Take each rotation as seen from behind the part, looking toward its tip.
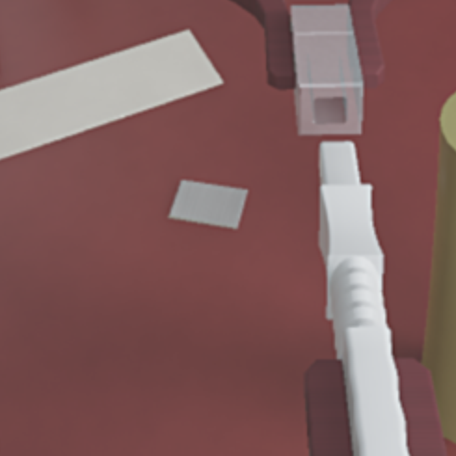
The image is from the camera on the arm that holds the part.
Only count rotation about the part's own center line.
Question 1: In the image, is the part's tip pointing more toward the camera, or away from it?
Away
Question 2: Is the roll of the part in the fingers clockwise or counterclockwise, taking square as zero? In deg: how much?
0 degrees
